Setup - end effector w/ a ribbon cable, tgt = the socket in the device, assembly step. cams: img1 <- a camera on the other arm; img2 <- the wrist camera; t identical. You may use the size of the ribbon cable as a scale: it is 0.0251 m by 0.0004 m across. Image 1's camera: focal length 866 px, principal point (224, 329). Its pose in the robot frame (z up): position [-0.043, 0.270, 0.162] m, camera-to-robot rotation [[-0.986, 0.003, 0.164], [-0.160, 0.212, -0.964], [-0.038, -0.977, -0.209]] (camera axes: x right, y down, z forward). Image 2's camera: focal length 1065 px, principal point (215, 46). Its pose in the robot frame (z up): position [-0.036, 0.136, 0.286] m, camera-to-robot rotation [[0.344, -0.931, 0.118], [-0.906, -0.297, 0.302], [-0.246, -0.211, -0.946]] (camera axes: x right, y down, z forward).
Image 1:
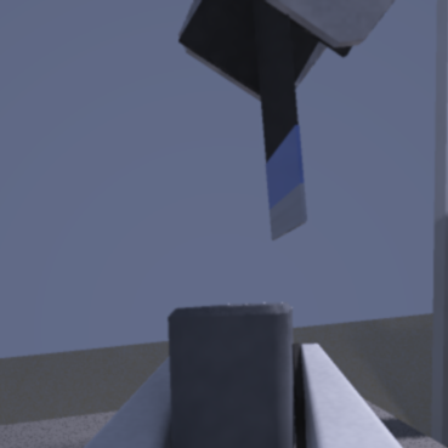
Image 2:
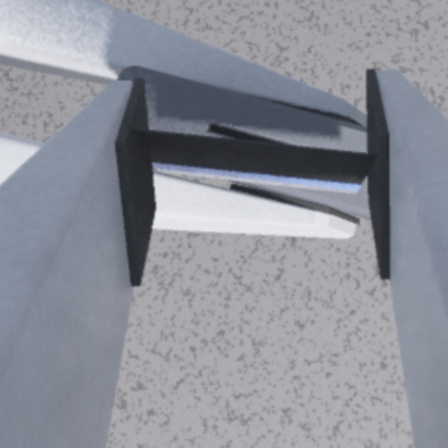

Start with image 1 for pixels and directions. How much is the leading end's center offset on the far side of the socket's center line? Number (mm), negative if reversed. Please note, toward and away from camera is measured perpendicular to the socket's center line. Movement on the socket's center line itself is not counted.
-4.3
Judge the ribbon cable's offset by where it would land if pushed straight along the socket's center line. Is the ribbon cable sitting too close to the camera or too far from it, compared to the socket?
Too close
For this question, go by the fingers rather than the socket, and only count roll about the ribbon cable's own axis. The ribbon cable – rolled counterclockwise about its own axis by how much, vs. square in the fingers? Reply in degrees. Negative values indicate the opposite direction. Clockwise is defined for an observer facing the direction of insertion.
-8
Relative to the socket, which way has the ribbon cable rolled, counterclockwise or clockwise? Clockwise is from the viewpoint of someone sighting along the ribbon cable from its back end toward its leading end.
Counterclockwise
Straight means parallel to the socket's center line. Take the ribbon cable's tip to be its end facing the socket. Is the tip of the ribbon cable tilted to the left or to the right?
The tip is tilted to the right.
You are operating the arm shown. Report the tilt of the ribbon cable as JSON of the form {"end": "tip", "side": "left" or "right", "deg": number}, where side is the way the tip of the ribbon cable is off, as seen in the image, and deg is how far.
{"end": "tip", "side": "right", "deg": 3}
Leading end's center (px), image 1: (287, 232)
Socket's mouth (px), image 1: (242, 304)
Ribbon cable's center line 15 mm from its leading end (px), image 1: (276, 104)
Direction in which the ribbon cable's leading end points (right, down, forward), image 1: [0.09, 1.00, 0.03]
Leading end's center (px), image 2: (257, 181)
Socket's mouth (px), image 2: (300, 150)
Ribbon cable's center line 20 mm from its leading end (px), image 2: (252, 162)
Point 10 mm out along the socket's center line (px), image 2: (300, 144)
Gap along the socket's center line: 8.4 mm
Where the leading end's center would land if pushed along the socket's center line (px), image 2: (260, 184)
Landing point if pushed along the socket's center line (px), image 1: (289, 303)
